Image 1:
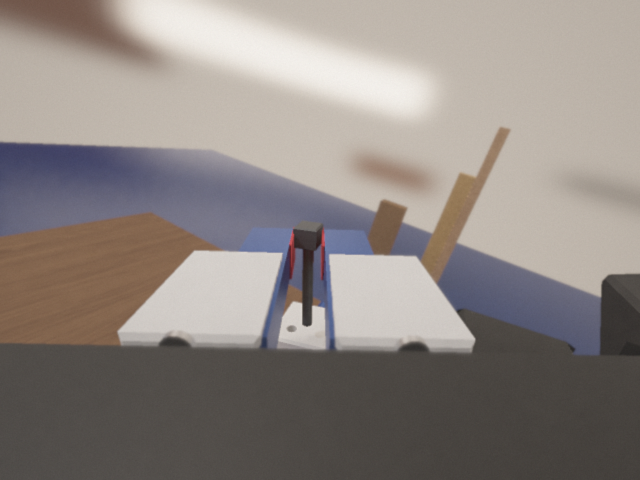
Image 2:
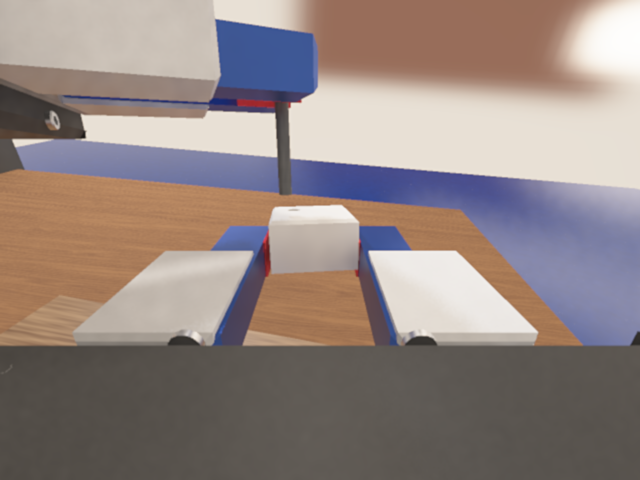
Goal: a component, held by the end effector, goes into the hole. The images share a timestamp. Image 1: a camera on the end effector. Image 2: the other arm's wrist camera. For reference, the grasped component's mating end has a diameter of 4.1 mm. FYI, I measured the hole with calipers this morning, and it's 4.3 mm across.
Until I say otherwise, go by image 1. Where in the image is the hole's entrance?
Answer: [291, 328]
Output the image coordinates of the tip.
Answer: [307, 323]
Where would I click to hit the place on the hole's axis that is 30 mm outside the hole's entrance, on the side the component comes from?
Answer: [291, 263]
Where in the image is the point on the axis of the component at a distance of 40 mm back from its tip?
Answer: [308, 226]
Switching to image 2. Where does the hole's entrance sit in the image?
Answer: [293, 209]
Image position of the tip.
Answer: [285, 194]
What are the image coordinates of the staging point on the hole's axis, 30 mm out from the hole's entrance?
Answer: [290, 116]
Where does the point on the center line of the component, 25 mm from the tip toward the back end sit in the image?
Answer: [281, 108]
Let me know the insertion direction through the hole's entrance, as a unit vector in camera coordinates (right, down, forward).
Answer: [0.01, 0.96, 0.28]
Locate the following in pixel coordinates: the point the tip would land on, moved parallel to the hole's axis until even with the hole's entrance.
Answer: [286, 214]
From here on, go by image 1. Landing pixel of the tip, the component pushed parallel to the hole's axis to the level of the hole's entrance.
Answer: [306, 336]
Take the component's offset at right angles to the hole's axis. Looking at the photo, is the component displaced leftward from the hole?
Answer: No
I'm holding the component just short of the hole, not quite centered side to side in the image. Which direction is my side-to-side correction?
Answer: Leftward.
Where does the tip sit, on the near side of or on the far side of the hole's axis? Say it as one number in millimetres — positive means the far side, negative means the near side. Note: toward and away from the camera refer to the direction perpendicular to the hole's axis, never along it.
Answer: -4.9
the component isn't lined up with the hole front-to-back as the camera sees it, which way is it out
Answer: forward, toward the camera
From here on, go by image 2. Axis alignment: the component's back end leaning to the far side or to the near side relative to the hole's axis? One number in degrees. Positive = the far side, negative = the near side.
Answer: 0
